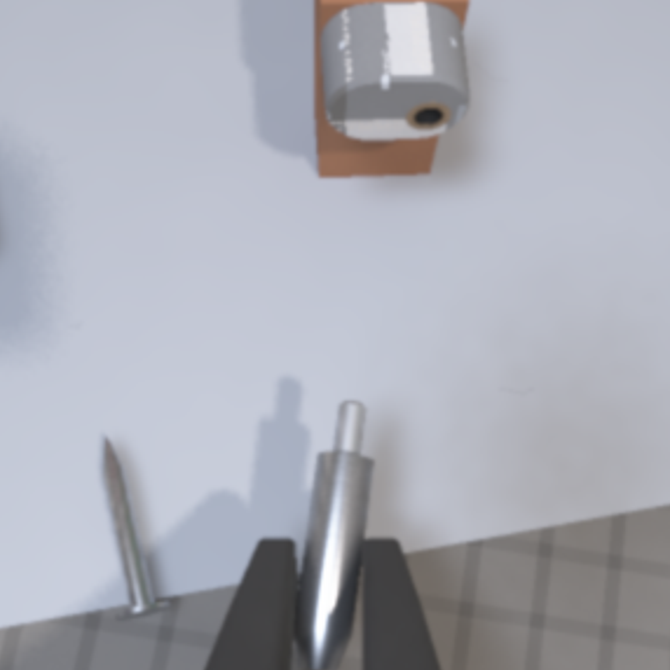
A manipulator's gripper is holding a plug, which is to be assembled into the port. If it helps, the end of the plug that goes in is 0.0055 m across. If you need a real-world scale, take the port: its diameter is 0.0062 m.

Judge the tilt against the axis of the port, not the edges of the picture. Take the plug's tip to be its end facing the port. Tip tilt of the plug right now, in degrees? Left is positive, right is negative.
-11.6°
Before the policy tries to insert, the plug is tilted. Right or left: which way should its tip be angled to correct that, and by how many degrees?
Left, 11.6 degrees
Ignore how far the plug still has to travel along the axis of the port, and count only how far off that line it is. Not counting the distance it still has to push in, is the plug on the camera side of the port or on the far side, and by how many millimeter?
On the far side, 5.7 mm.
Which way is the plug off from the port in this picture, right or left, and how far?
Left, 19.7 mm
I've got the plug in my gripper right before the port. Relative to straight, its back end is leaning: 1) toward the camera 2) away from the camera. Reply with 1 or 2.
2
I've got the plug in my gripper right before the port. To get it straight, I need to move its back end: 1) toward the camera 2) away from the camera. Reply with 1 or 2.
1
